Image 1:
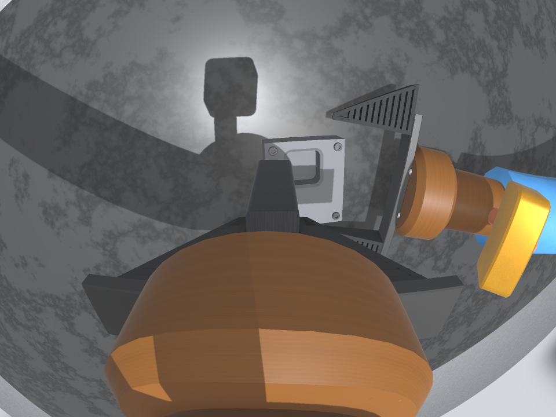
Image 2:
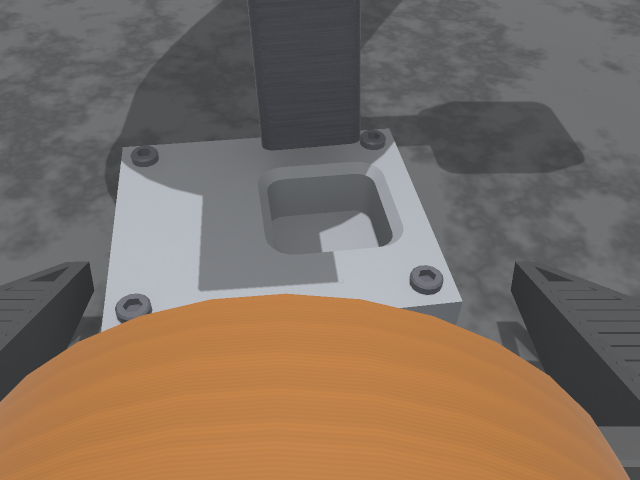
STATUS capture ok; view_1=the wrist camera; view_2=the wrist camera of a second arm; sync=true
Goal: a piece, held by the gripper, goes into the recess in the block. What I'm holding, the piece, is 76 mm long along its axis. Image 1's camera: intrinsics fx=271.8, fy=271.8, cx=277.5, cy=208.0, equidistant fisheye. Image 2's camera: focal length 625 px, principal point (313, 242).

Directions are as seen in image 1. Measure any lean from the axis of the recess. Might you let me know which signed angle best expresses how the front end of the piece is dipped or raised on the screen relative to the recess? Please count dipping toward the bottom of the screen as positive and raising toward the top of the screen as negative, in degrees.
-3°
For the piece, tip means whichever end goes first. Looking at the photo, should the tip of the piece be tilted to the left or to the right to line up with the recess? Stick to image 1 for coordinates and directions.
To the left.
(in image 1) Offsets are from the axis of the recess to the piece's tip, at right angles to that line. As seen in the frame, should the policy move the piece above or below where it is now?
Above
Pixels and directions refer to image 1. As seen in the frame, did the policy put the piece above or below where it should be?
Below
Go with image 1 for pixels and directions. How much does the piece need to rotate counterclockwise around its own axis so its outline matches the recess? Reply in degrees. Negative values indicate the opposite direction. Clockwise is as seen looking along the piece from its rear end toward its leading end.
+3
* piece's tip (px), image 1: (274, 175)
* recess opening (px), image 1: (304, 168)
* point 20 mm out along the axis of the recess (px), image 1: (311, 176)
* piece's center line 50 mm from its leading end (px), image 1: (273, 207)
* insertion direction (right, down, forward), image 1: [-0.15, -0.39, 0.91]
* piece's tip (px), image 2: (307, 125)
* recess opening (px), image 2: (327, 204)
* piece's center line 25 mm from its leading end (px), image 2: (302, 16)
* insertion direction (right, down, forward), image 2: [-0.02, 0.72, 0.69]
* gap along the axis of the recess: 5.8 mm
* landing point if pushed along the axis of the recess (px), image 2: (307, 146)
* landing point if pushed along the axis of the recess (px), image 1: (273, 173)
